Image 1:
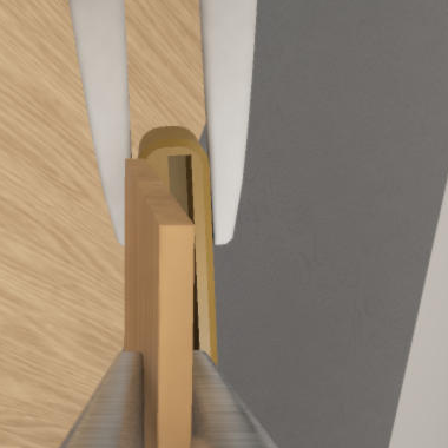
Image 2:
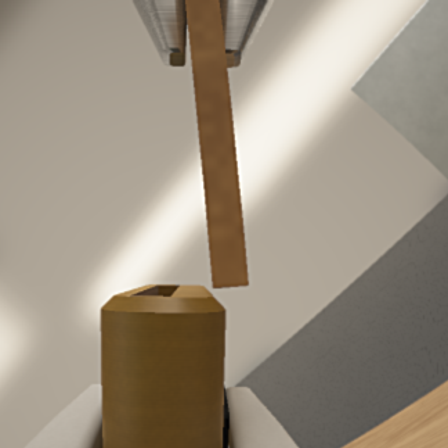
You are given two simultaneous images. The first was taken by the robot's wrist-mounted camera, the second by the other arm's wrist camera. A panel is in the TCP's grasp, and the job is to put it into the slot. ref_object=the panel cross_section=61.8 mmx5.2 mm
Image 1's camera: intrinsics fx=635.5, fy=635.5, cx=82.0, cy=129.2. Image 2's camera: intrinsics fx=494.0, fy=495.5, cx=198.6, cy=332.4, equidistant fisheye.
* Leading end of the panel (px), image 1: (134, 275)
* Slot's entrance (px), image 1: (184, 273)
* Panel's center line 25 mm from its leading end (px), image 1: (144, 312)
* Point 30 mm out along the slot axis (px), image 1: (193, 320)
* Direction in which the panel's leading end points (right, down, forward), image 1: [-0.01, -0.10, 1.00]
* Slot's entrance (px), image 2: (162, 288)
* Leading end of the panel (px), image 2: (227, 281)
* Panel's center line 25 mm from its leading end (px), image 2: (216, 160)
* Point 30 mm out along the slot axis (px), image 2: (165, 144)
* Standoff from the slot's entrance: 1.8 mm
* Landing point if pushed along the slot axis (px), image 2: (227, 290)
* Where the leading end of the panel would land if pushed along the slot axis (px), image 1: (134, 273)
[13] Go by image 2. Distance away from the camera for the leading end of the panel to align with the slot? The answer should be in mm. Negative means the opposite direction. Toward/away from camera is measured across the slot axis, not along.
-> 0.3
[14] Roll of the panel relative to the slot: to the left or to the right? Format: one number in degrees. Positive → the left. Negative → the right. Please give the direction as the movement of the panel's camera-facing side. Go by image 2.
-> 3
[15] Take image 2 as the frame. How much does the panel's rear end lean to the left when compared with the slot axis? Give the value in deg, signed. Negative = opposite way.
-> 6
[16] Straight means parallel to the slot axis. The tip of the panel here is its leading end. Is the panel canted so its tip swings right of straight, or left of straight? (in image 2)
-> Right
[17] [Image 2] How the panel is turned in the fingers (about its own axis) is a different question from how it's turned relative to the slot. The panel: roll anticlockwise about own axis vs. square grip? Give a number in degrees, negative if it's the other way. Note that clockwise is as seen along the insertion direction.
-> -3
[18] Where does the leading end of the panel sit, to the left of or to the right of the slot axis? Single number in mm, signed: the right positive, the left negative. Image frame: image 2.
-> 13.2
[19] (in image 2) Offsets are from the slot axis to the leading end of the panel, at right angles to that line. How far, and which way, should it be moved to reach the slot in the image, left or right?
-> 13.2 mm left
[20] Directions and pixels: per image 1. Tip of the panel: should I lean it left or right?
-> Right.
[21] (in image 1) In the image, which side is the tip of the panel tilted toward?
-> Left
